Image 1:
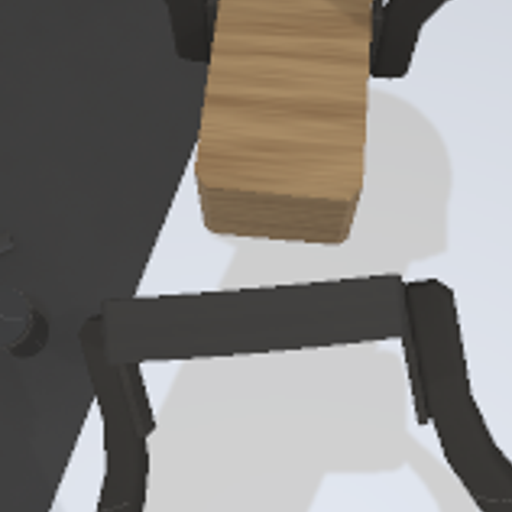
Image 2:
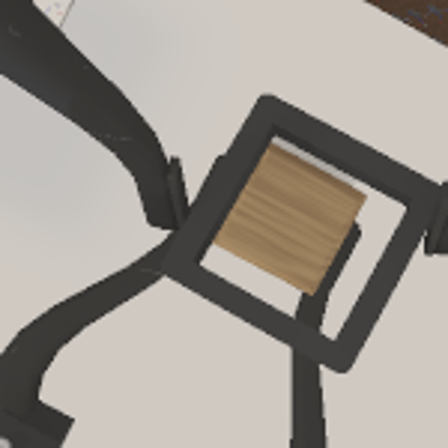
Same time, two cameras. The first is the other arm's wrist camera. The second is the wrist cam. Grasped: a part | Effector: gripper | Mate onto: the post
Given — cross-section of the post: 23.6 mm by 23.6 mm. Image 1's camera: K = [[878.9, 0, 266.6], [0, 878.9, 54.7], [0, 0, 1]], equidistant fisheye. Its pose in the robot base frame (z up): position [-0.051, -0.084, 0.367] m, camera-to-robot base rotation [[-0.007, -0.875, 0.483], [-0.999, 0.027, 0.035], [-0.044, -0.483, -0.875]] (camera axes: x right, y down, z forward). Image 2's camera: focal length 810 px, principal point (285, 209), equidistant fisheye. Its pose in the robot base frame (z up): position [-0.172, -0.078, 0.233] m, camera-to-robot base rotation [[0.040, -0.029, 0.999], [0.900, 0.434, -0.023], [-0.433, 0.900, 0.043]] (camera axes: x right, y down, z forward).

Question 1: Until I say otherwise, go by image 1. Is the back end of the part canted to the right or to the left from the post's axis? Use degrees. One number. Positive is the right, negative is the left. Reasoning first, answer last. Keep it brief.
Leading end at (250, 295)
10 mm back along its center line: (257, 363)
If it were straight, that would be at (243, 362)
The difference has a component of 13.8 px to the right
At about 7.05 px/mm, that's 13.8 / 7.05 = 2.0 mm
Its back end leans asin(2.0 / 10) = 12° that way, so its leading end points to the left
Answer: 12

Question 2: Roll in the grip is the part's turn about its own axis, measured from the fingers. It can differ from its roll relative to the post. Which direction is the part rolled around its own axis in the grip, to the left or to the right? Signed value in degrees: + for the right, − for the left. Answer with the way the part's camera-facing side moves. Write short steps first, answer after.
Across its leading end, its midline runs from (119, 305) to (380, 281)
Square in the fingers, that would run from (137, 306) to (377, 279)
So it's rolled about 24° to the right
Answer: 24

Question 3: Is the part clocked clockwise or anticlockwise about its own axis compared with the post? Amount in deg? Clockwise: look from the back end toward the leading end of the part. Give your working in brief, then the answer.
Across its leading end, its midline runs from (119, 305) to (380, 281)
Matched to the post, that would run from (119, 305) to (381, 281)
So it's rolled about 1° clockwise
Answer: 1° clockwise

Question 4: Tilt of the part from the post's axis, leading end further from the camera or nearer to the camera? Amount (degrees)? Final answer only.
12° nearer
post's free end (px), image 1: (275, 218)
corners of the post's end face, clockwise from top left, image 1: (205, 187), (349, 200), (337, 245), (212, 233)
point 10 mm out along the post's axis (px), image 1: (269, 282)
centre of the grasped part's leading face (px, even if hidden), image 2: (303, 236)
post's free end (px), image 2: (290, 220)
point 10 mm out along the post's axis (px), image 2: (292, 226)
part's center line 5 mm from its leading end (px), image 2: (303, 232)
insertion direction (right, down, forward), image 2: [-0.04, -0.10, 0.99]
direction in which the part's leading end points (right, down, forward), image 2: [0.03, 0.18, 0.98]
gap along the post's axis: 12.4 mm
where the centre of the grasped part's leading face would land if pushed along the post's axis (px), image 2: (300, 228)
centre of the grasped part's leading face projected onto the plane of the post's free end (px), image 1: (259, 215)

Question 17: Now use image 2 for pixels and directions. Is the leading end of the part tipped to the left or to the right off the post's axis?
right

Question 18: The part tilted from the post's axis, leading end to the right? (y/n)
yes
